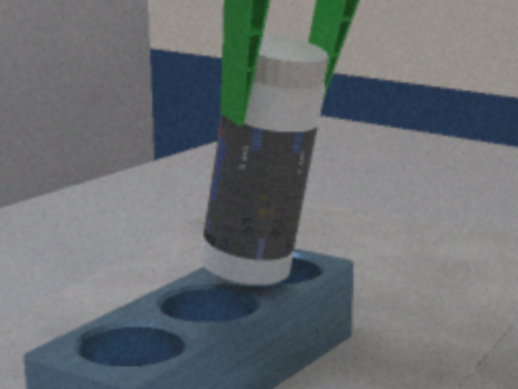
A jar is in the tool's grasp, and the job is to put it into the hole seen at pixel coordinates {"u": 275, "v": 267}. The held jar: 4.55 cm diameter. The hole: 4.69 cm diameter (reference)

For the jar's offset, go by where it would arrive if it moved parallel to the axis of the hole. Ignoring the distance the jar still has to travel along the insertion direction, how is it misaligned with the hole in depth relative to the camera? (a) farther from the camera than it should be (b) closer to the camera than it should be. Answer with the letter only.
b
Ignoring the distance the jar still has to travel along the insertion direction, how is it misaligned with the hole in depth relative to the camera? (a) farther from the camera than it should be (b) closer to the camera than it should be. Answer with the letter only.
b
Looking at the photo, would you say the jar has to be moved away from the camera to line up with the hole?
Yes
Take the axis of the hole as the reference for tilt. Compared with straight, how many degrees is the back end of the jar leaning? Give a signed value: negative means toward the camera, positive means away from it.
-4.9°
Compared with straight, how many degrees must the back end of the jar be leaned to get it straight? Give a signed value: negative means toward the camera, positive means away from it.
+4.9°
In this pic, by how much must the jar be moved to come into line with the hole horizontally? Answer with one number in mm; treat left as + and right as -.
-16.0 mm
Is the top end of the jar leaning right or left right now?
Right
